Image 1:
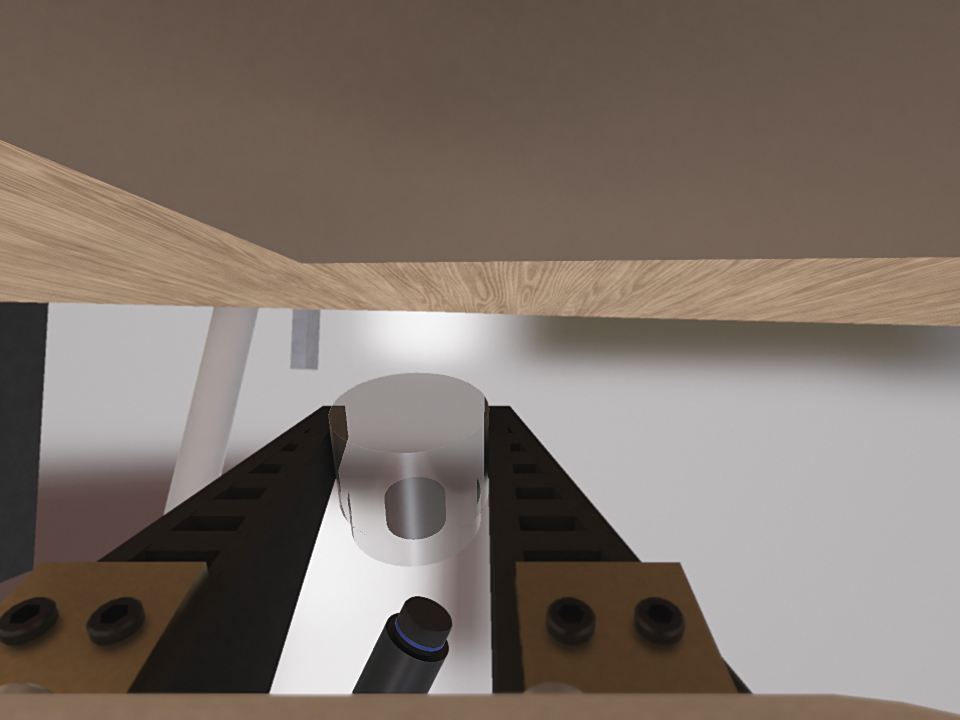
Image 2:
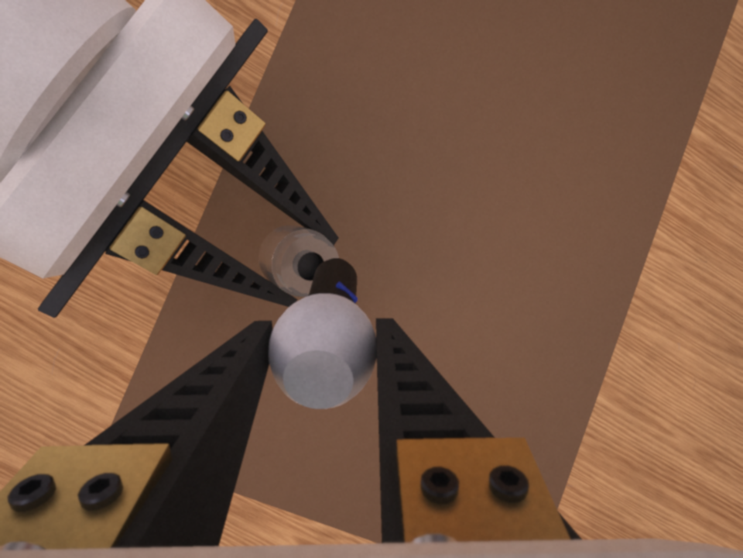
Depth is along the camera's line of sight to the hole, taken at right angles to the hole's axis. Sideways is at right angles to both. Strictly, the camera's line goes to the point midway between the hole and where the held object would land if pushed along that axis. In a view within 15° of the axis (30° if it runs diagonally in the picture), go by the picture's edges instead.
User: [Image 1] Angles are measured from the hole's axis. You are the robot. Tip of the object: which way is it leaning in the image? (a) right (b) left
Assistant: a
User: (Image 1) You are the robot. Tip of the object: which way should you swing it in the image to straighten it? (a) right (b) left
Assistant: b
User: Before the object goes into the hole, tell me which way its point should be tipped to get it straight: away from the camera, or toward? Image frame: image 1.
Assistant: Toward
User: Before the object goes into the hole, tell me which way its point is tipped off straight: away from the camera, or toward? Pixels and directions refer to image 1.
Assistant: Away
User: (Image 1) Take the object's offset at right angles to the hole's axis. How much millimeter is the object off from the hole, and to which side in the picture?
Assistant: 1 mm to the right
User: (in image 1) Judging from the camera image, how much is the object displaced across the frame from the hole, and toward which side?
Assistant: 1 mm toward the right
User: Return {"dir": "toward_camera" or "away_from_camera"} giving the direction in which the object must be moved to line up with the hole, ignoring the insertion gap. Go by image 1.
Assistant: {"dir": "away_from_camera"}
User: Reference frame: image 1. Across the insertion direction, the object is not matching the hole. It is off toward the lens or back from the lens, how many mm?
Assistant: Toward the lens, 2 mm.
